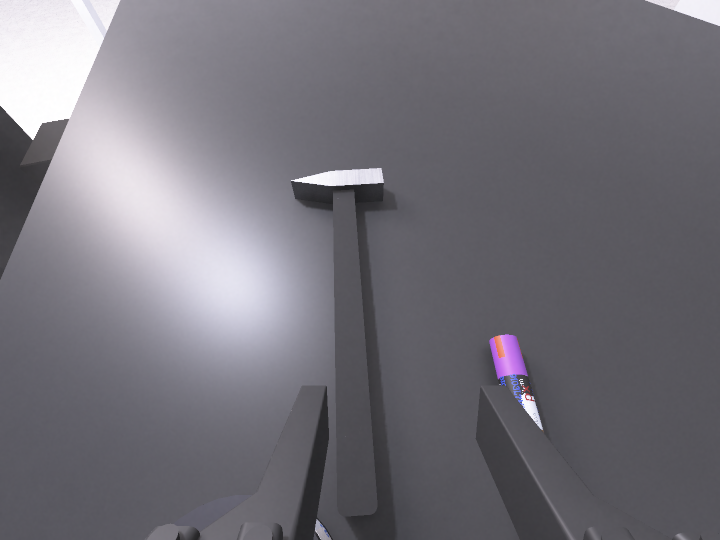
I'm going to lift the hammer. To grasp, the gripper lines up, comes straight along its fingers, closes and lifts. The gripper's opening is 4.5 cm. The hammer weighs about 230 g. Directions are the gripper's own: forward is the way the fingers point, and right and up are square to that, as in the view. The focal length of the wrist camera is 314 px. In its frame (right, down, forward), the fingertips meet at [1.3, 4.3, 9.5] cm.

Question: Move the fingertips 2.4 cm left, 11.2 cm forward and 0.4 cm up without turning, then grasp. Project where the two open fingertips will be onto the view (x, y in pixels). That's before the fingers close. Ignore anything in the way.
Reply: [311, 289] and [381, 288]

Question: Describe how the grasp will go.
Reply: It swings in the fingers, since they grip too far from its center of mass.

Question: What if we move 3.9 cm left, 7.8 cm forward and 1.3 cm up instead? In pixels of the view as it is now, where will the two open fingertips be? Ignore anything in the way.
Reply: [272, 291] and [356, 291]

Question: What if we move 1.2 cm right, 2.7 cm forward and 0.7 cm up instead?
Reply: [366, 347] and [486, 347]
